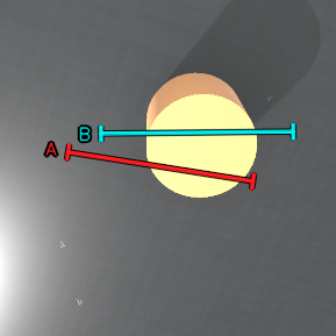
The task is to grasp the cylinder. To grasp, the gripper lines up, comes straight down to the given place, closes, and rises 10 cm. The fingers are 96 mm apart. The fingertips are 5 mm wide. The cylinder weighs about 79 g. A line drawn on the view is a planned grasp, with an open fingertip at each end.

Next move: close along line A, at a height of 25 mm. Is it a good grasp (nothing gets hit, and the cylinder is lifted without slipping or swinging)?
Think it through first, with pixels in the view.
Open fingertips: [68, 152] and [252, 181]
Way in: clear.
The fingers overlap it by 16 mm from their tips.
They only catch its edge, so the first finger pushes it aside.
Answer: No
